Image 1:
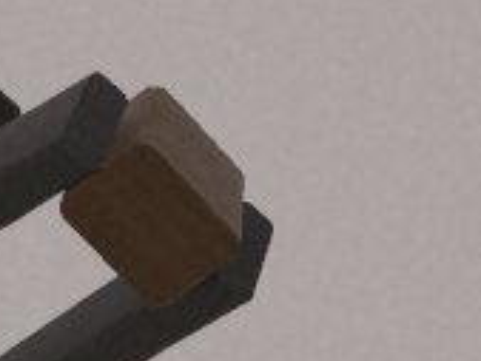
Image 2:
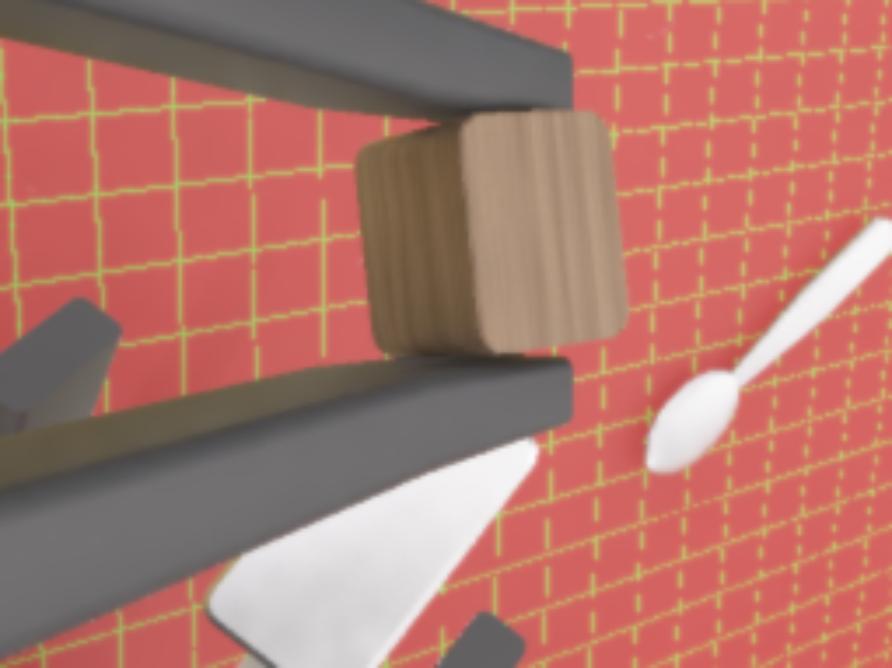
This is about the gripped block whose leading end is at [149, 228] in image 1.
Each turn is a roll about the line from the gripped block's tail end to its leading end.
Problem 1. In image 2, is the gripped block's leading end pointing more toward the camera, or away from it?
Away

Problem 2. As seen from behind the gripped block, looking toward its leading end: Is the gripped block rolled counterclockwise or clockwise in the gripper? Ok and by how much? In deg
Counterclockwise, 4 degrees

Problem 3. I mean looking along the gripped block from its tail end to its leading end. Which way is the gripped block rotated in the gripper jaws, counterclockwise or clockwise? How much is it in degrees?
Counterclockwise, 4 degrees
